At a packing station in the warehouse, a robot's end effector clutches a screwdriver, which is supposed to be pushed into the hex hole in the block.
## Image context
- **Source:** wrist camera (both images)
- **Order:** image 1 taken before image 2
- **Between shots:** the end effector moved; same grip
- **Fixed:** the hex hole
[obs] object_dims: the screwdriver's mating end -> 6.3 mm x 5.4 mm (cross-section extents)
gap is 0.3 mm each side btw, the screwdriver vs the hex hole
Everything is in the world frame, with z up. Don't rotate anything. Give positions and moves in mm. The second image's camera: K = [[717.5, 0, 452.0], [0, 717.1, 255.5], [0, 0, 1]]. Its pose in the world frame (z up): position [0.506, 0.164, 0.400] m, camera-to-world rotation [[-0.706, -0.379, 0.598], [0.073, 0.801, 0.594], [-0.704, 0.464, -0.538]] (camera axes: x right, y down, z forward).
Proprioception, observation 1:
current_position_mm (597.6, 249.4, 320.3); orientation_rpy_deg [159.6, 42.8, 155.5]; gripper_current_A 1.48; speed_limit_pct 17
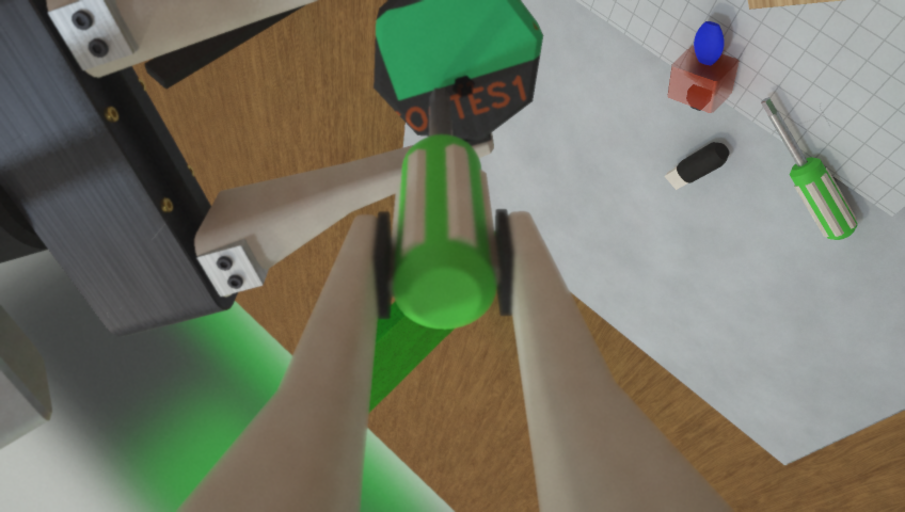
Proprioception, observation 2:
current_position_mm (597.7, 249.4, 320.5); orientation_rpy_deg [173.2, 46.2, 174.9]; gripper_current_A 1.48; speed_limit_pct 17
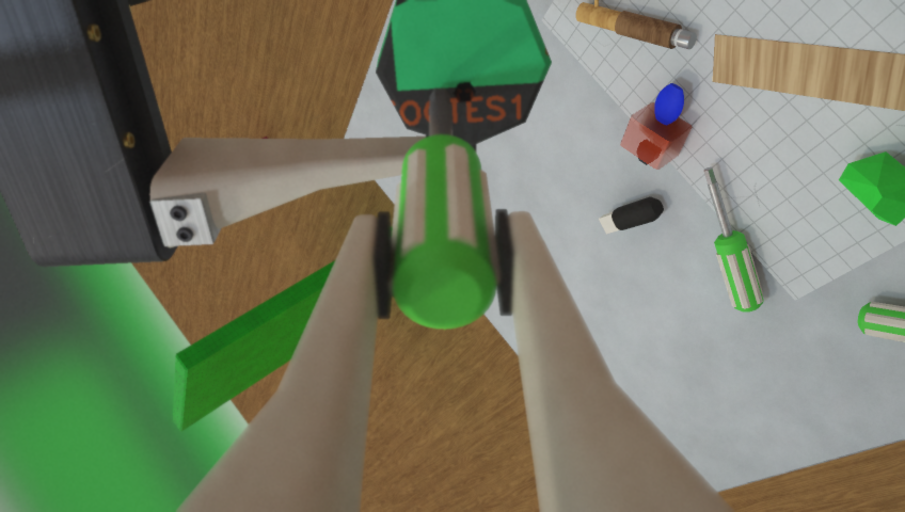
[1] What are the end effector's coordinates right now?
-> (597.7, 249.4, 320.5)
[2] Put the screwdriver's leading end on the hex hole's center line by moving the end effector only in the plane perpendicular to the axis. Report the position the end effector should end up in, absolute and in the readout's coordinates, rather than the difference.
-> (592.4, 249.8, 314.9)
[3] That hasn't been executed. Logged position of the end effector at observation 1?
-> (597.6, 249.4, 320.3)
